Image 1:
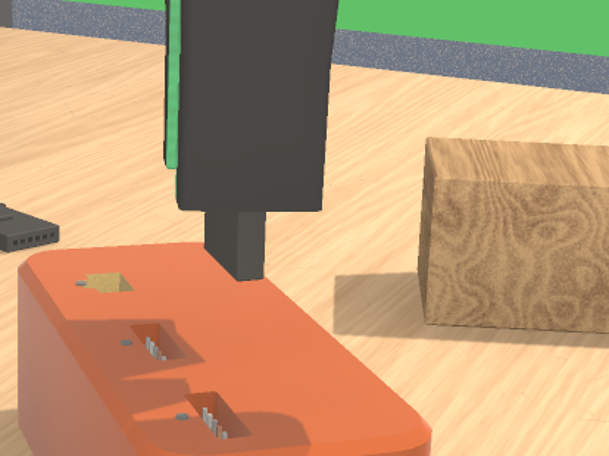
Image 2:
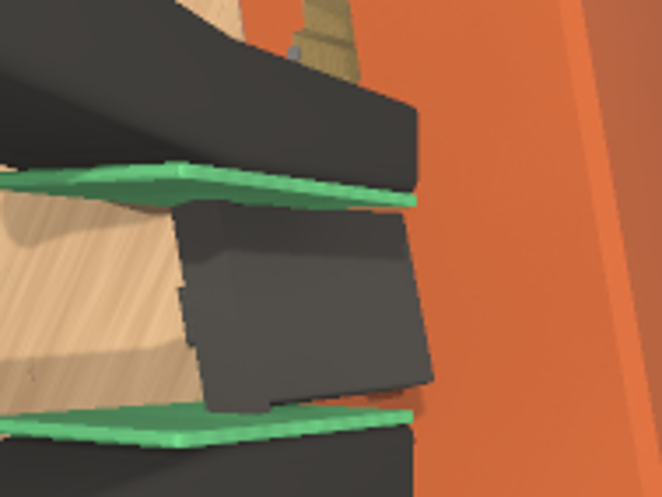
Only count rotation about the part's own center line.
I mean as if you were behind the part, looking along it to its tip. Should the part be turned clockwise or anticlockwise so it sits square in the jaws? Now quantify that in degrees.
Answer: clockwise, 13°

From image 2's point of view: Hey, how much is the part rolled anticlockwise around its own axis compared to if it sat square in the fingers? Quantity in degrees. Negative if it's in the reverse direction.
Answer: 13
